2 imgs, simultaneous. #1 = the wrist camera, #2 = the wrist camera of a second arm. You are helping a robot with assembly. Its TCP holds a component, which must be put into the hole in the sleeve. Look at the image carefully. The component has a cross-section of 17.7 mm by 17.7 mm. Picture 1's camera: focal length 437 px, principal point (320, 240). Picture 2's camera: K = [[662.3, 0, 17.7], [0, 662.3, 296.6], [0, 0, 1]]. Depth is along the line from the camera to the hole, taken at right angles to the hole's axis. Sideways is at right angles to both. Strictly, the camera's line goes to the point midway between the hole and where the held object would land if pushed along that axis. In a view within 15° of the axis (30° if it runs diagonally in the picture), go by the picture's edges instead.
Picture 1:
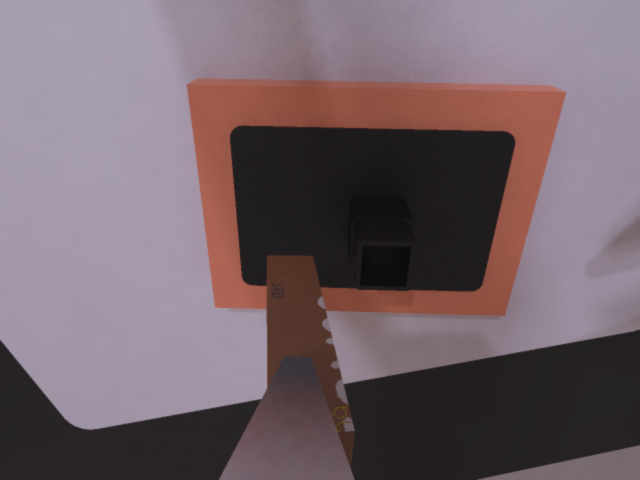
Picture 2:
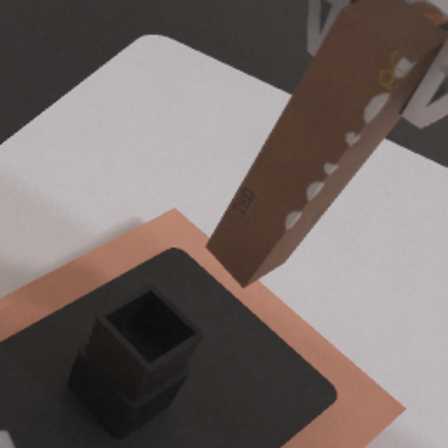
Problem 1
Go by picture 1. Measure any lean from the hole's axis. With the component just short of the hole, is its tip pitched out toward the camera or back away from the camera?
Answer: Back away from the camera
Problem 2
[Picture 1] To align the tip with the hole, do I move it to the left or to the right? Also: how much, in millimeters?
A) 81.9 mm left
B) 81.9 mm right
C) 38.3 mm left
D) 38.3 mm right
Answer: D
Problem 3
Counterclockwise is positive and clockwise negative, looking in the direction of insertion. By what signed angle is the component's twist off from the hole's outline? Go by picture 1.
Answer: -3°
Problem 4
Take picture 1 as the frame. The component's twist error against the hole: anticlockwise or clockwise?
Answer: The twist error is clockwise.
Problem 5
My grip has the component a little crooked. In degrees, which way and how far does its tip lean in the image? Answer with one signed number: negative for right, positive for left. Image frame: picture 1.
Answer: 8°
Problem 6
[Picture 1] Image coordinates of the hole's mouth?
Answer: (384, 266)
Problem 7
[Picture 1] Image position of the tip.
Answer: (289, 275)
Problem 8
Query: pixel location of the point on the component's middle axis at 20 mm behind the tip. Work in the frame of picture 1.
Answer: (292, 301)
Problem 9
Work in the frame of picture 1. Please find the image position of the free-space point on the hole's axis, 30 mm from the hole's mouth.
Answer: (393, 312)
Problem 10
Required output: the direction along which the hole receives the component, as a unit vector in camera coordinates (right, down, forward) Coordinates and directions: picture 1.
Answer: [0.03, -0.48, 0.88]
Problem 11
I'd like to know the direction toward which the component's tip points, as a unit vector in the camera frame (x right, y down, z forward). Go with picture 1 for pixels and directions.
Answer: [-0.11, -0.39, 0.92]
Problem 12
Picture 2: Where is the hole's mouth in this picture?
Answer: (150, 325)
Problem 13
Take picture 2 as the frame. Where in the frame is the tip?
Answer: (244, 255)
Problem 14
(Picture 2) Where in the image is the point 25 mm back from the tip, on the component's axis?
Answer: (277, 207)
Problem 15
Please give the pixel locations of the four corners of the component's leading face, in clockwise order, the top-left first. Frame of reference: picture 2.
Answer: (206, 247), (245, 224), (282, 263), (242, 287)
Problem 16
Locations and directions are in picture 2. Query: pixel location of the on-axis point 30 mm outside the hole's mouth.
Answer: (181, 257)
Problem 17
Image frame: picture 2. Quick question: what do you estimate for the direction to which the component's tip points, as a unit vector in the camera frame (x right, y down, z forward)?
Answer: [-0.06, 0.48, 0.88]
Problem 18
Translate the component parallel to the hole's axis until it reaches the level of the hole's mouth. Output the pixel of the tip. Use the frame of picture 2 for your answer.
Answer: (234, 272)
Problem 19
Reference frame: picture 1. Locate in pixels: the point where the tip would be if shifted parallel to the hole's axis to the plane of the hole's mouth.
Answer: (291, 264)
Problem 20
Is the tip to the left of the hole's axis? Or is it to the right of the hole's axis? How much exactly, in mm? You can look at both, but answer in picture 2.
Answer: 15.0 mm right
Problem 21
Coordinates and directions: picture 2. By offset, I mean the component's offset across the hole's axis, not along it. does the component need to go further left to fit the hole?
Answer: yes
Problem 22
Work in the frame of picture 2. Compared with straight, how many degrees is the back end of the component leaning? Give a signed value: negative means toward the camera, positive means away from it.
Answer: -10°
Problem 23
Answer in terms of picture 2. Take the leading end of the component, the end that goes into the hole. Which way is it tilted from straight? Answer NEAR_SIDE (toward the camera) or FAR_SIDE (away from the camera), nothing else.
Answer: FAR_SIDE
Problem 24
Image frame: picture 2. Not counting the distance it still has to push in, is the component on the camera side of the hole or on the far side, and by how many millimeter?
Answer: On the far side, 35.3 mm.
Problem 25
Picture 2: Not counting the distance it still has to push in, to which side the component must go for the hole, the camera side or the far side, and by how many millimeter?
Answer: To the camera side, 35.3 mm.
